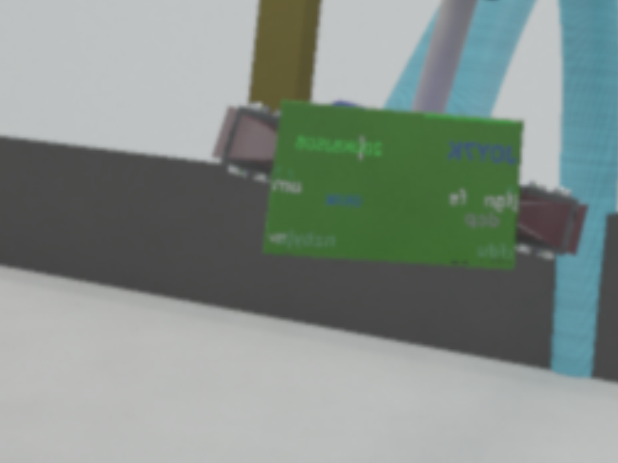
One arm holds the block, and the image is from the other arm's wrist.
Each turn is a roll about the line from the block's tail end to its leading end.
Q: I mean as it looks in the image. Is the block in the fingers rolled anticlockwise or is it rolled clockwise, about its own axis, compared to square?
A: anticlockwise
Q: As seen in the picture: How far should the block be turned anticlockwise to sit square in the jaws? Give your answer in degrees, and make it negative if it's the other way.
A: -11
